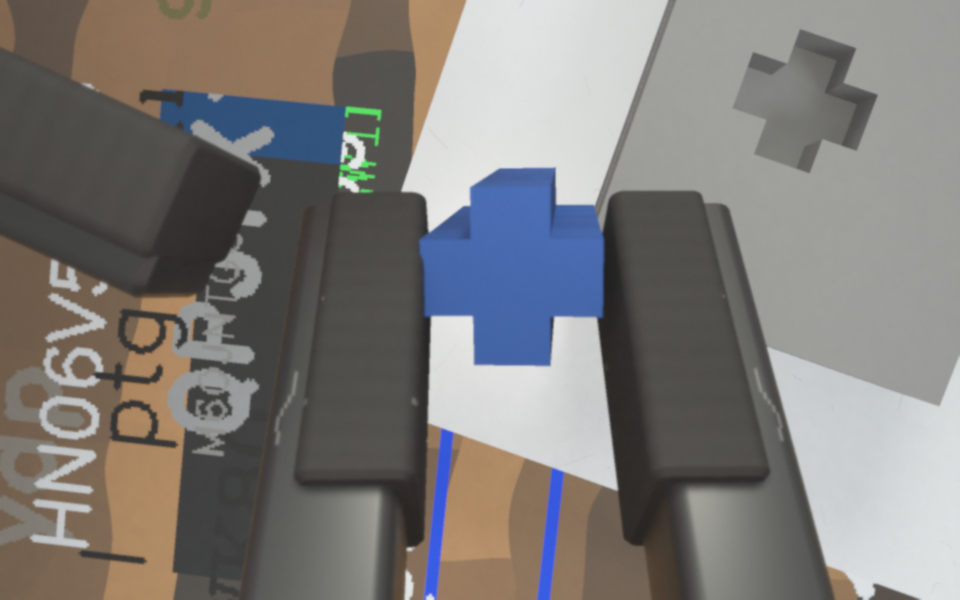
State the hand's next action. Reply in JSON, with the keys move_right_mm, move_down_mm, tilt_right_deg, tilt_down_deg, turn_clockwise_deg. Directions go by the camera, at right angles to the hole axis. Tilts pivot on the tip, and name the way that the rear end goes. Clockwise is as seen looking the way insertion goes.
{"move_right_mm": 32.8, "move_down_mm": -15.7, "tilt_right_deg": 4, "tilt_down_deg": -10, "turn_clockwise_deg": 20}
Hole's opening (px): (804, 101)
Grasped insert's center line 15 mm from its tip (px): (520, 253)
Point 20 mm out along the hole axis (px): (883, 58)
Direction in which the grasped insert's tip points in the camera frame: [0.11, -0.22, 0.97]
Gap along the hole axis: 3.6 mm
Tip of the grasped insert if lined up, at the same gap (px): (816, 95)
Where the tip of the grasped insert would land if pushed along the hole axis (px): (527, 234)
